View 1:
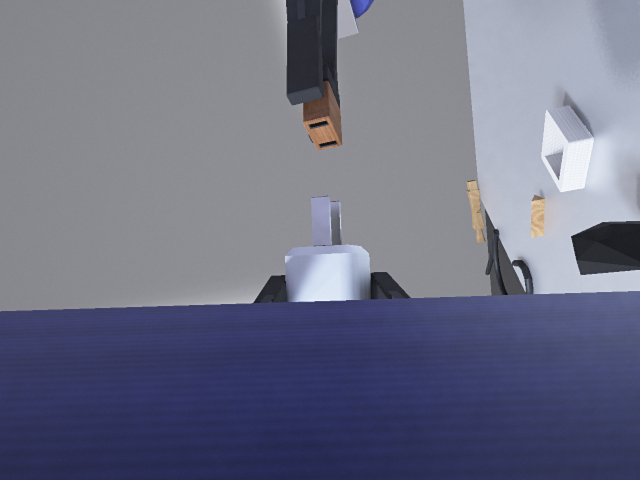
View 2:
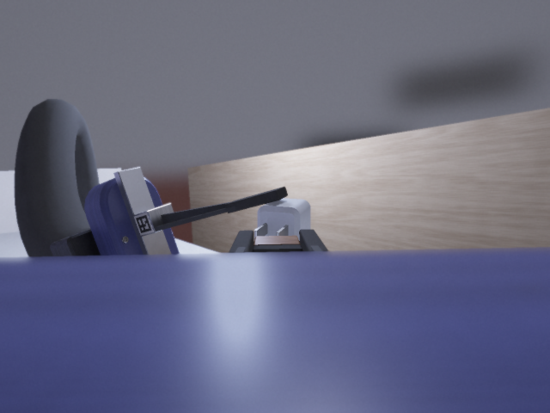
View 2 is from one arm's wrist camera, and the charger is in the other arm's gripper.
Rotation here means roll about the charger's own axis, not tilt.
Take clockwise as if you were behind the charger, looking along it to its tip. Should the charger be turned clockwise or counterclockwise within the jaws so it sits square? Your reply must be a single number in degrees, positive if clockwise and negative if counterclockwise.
18
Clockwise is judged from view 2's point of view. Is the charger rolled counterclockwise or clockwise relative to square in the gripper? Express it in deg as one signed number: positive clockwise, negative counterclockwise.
18
